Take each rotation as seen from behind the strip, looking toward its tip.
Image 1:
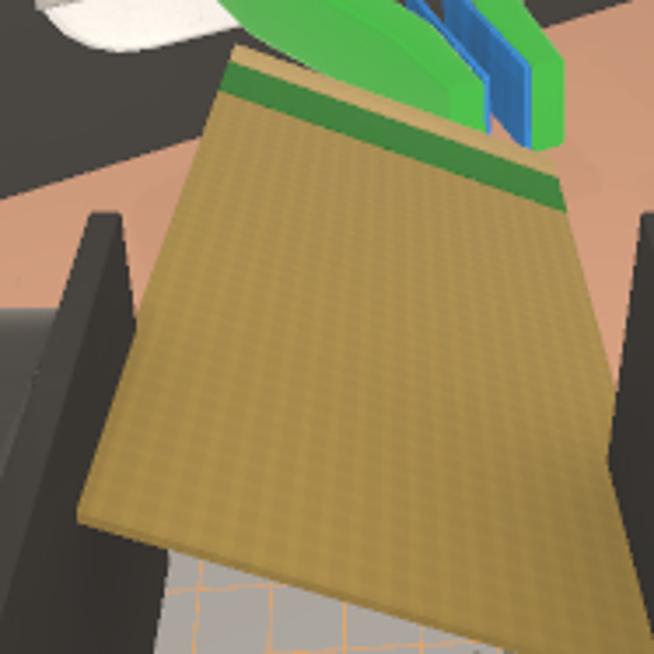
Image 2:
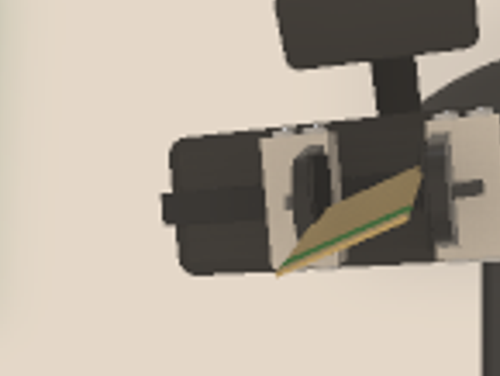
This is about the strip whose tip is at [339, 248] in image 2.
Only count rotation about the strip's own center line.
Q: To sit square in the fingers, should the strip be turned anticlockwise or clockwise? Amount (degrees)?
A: anticlockwise, 21°
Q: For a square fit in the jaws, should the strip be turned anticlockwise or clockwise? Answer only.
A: anticlockwise
